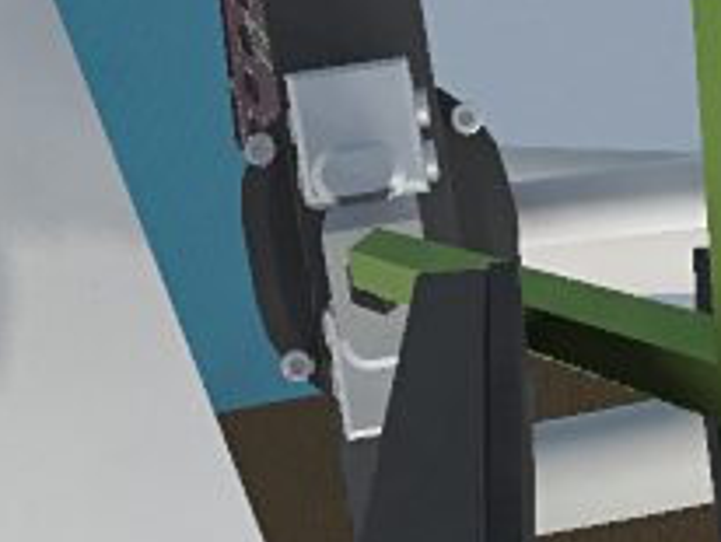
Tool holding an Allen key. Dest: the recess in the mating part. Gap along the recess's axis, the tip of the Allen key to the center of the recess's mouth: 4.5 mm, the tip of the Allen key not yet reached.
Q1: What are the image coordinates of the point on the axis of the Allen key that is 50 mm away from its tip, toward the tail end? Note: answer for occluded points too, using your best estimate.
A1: [602, 333]

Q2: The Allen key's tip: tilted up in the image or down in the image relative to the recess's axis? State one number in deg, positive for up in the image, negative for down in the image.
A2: -1.8

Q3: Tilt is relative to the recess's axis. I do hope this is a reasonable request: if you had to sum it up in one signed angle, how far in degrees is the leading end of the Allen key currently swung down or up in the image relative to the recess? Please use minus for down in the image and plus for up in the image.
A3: -1.8°

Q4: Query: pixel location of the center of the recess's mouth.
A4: [379, 280]

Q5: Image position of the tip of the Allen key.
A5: [378, 262]

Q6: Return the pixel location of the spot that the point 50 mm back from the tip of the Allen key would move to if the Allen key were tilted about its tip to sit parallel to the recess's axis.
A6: [378, 367]

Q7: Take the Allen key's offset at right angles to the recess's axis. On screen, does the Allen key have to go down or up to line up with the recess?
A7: Down

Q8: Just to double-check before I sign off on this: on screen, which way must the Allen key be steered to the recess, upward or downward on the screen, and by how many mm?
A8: Downward, 2.6 mm

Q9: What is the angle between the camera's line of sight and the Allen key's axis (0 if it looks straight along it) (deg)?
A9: 20.7°

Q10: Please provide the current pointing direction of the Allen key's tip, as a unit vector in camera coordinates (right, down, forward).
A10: [-0.44, -0.12, 0.89]

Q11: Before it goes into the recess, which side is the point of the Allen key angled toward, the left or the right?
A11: It's angled toward the left.

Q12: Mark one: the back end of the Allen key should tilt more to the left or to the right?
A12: left

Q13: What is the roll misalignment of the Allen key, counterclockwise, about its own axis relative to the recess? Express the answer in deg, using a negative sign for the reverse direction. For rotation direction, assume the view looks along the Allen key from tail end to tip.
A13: -3.6

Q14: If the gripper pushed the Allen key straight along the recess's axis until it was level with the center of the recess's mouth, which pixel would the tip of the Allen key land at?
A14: [378, 255]
